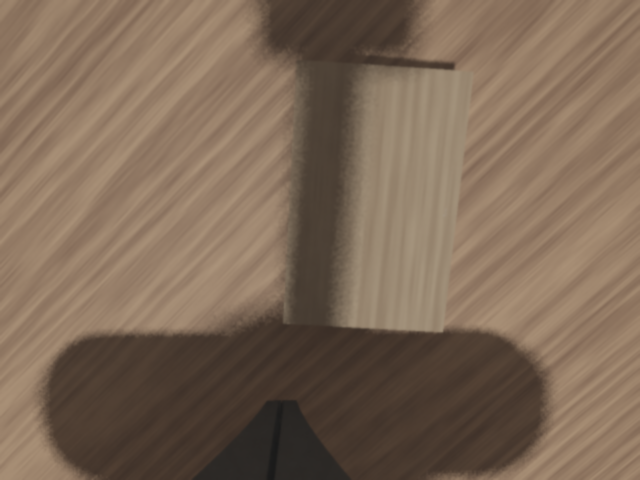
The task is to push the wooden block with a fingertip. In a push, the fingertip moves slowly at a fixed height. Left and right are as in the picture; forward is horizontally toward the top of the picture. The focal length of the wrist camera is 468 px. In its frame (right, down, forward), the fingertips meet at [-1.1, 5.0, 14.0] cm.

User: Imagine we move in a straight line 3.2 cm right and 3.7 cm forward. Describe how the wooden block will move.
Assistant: It slides, and turns counterclockwise by about 10° (seen from above).

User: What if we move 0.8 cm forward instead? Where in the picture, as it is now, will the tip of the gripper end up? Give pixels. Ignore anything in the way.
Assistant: [281, 382]
